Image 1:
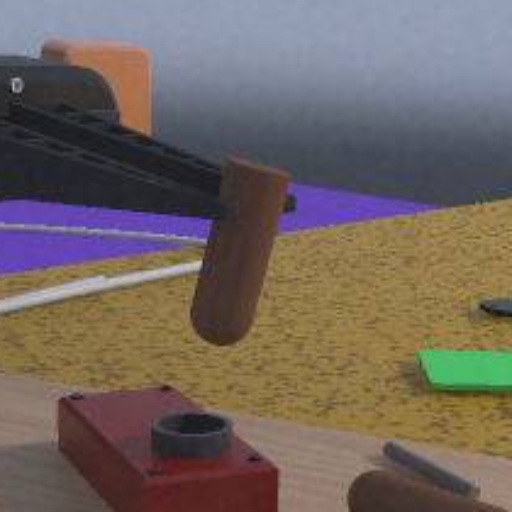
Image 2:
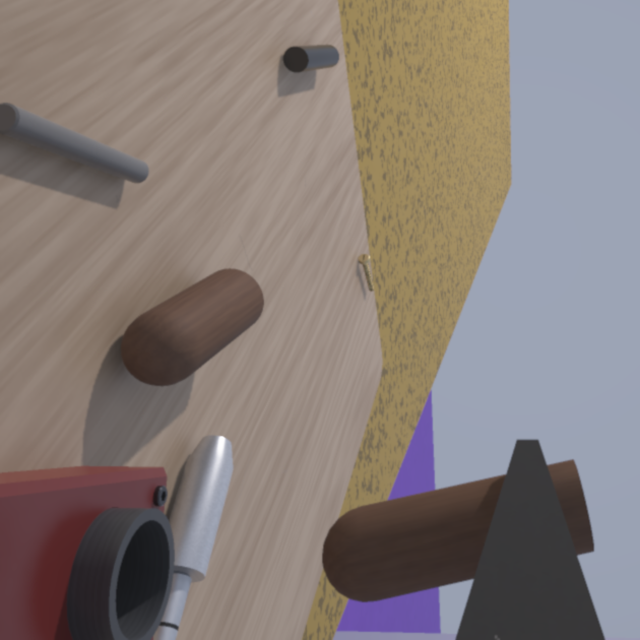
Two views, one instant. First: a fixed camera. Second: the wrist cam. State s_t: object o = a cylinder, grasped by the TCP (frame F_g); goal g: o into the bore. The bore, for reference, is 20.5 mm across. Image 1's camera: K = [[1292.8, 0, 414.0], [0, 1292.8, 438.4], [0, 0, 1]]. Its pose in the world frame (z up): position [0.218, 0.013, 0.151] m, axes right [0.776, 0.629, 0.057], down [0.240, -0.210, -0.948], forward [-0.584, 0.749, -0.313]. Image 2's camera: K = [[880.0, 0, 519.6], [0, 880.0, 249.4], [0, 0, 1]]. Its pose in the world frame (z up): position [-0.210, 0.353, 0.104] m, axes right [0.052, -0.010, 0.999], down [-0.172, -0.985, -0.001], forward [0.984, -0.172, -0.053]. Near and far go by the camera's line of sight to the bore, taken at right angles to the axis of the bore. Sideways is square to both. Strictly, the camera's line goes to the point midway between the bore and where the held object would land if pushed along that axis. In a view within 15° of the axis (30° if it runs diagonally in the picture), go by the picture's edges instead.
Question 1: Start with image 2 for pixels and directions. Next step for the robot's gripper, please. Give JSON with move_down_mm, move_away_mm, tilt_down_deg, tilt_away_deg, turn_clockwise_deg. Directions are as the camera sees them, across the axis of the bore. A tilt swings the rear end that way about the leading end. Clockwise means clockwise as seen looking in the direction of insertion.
{"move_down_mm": 3.5, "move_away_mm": -14.7, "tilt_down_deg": 13, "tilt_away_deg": -2, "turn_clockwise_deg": 0}
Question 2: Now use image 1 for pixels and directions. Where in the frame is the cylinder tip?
(214, 343)
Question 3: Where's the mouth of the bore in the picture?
(192, 423)
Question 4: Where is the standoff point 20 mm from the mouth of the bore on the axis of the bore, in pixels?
(192, 360)
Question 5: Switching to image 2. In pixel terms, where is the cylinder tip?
(324, 562)
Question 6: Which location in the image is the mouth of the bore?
(144, 579)
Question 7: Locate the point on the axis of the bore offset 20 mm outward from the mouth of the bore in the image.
(252, 581)
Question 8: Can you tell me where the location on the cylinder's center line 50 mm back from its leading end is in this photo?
(571, 507)
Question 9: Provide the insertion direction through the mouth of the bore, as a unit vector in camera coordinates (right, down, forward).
[-1.00, 0.00, 0.05]
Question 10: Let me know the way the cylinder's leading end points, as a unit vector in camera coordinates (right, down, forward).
[-0.98, 0.20, -0.06]
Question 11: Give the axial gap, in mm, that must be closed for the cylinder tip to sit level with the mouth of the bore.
28.9 mm
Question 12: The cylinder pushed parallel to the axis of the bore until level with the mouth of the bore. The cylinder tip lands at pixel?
(180, 560)
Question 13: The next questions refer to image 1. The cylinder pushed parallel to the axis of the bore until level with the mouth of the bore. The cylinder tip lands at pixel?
(213, 438)
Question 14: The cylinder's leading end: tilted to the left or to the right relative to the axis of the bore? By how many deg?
left, 13 deg
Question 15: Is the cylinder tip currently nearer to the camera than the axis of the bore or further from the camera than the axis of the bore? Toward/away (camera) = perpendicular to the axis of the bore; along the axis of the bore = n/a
nearer
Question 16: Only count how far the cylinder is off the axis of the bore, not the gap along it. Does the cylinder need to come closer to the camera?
No.
